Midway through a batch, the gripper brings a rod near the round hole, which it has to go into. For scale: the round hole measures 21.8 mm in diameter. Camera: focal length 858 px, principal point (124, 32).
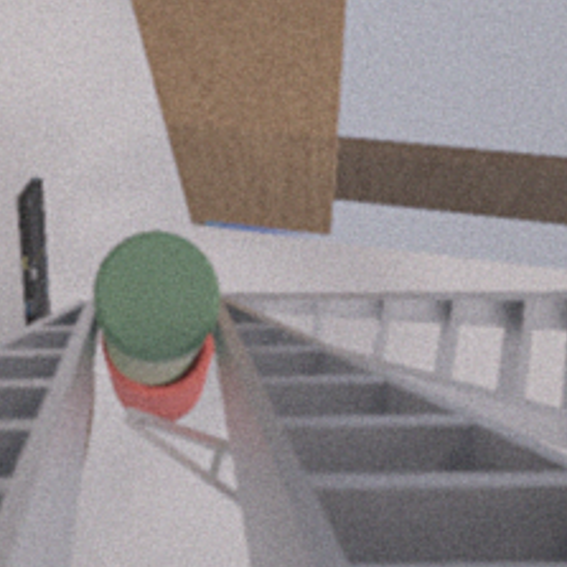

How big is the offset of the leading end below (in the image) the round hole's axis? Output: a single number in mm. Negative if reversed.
0.8
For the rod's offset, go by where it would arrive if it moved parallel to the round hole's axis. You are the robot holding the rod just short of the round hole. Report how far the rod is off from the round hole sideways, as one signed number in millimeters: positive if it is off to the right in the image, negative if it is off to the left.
-1.6 mm
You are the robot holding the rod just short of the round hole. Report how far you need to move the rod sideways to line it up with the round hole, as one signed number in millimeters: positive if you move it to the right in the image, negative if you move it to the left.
+1.6 mm
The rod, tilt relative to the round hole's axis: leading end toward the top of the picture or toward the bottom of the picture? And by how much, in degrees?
up, 6 degrees
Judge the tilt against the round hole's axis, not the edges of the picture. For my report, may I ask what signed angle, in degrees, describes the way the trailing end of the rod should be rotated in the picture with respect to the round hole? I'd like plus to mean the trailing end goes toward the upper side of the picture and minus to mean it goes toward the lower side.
+6°
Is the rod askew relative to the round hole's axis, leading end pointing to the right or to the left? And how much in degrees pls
left, 1 degree
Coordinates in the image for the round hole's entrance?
(157, 335)
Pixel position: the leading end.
(150, 336)
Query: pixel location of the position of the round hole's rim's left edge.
(110, 336)
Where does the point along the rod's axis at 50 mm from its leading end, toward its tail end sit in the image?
(154, 305)
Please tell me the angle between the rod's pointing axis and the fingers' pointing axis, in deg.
24 degrees
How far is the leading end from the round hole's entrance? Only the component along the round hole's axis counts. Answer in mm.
Unclear from nearly end-on: roughly 0 to 15 mm. A side view would help.
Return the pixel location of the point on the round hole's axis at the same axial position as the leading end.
(157, 332)
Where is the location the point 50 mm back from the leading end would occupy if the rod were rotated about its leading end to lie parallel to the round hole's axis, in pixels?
(147, 275)
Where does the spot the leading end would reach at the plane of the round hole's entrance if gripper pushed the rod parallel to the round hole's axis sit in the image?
(150, 339)
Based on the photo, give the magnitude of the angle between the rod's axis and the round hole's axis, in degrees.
6 degrees
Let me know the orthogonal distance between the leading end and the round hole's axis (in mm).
1.8 mm
